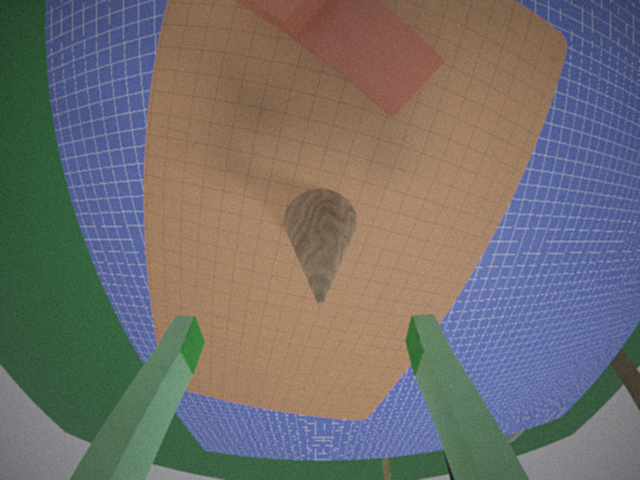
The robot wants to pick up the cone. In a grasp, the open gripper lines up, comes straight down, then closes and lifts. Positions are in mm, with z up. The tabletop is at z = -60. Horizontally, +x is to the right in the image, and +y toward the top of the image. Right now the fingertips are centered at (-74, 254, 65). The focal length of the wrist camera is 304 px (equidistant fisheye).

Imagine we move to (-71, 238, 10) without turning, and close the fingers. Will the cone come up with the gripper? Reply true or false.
true

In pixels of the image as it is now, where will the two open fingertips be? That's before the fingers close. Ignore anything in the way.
(238, 284) and (388, 282)

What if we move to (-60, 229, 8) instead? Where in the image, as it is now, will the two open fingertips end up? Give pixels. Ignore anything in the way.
(257, 292) and (402, 289)

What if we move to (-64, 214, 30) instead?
(249, 334) and (400, 331)

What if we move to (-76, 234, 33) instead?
(222, 313) and (385, 312)

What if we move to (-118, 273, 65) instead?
(110, 291) and (305, 297)

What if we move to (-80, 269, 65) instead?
(181, 304) and (401, 304)

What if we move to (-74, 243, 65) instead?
(206, 345) and (403, 345)

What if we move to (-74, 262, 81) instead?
(184, 343) and (420, 344)

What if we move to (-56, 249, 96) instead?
(227, 397) and (462, 389)
